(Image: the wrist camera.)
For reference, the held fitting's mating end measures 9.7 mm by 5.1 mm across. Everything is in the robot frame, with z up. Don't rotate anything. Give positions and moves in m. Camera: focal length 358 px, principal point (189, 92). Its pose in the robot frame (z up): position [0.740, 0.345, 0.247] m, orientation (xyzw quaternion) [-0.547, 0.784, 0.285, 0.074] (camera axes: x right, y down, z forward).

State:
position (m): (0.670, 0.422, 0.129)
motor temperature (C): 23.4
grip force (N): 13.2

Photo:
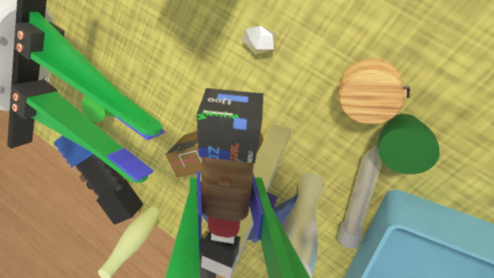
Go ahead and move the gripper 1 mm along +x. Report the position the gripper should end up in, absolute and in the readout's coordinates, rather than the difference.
(0.671, 0.422, 0.129)
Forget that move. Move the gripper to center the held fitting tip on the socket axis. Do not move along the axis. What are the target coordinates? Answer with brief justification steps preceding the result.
Now at (0.670, 0.422, 0.129)
Move by (0.000, 0.001, -0.003)
x: 0.670 + 0.000 = 0.670
y: 0.422 + 0.001 = 0.423
z: 0.129 - 0.003 = 0.126
Answer: (0.670, 0.423, 0.126)
